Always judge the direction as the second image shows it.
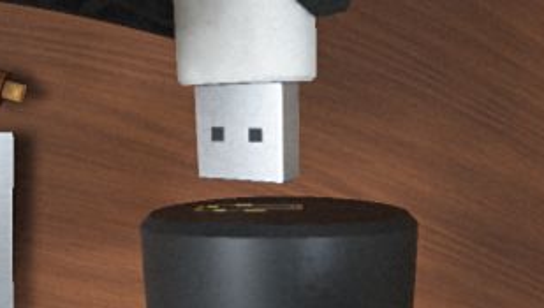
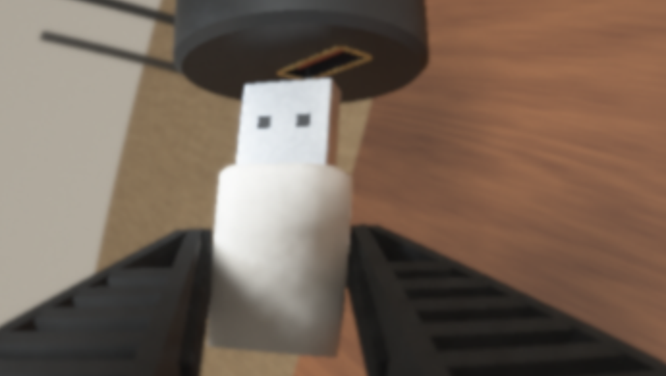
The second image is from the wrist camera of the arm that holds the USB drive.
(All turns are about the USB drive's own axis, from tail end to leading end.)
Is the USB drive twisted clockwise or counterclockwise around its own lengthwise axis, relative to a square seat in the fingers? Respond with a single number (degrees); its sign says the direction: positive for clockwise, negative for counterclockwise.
-22
